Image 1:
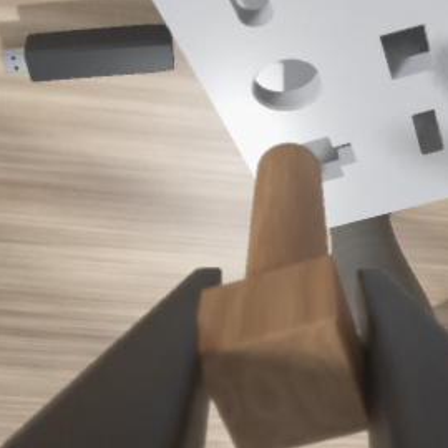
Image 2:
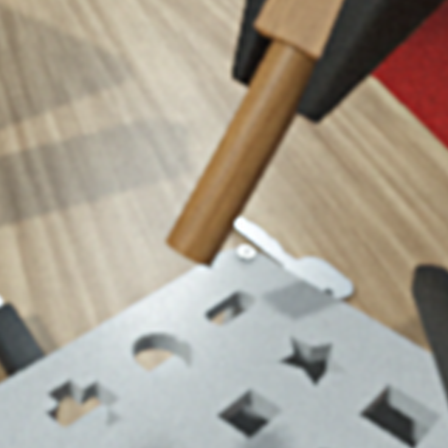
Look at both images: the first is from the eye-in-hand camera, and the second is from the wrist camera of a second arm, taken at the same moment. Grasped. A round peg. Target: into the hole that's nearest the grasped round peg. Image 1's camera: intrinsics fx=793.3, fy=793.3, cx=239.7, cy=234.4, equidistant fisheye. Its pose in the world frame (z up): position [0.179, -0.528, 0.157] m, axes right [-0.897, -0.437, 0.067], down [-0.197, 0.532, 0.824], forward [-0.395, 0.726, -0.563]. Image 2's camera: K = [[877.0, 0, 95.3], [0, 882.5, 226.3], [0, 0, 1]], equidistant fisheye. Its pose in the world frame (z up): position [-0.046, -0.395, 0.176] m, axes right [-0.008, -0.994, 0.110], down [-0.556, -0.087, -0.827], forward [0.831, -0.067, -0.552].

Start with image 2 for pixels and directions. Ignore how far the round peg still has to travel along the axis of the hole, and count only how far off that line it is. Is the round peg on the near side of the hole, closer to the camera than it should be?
No
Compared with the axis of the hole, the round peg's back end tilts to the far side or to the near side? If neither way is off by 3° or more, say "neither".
far side
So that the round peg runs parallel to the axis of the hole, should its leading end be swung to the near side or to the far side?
far side
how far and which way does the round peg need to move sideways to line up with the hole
0.9 mm left
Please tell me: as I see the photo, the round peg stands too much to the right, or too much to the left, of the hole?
Too much to the right
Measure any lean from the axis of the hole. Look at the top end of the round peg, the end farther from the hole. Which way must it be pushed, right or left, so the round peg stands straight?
Left
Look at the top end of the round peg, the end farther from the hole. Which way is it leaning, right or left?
Right
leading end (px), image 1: [288, 172]
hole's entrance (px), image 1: [288, 86]
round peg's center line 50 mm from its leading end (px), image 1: [287, 318]
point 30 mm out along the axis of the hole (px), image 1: [304, 197]
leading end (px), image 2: [188, 254]
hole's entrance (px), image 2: [163, 353]
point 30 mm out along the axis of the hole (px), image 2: [184, 251]
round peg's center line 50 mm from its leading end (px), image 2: [296, 58]
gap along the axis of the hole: 26.4 mm
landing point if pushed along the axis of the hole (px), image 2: [169, 342]
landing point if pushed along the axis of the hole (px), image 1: [275, 75]
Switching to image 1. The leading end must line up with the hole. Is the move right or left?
right
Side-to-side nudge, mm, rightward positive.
2.4 mm
